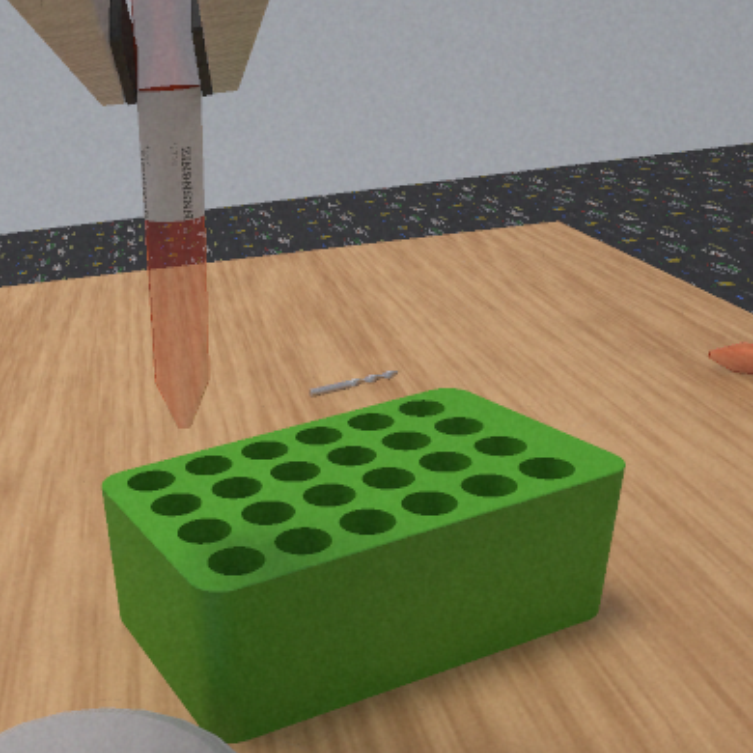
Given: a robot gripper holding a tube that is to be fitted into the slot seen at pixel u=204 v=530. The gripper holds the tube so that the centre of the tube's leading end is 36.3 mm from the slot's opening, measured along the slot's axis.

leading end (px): (184, 426)
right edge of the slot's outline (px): (231, 528)
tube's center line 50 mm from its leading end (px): (175, 232)
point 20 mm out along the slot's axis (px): (199, 469)
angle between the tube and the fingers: 47°
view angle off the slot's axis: 62°
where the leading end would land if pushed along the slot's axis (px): (194, 542)
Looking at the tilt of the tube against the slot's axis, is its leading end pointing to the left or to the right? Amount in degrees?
left, 2°
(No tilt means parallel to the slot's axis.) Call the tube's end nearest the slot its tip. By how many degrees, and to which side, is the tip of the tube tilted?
2° to the left
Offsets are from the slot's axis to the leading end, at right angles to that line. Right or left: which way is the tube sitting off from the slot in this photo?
left
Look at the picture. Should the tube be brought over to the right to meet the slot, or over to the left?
right
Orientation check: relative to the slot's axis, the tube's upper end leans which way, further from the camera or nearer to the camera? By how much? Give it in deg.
0°
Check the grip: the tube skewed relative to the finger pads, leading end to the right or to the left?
left
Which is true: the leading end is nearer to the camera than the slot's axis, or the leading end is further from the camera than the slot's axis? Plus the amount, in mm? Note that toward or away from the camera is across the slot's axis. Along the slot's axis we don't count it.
nearer, 7.1 mm
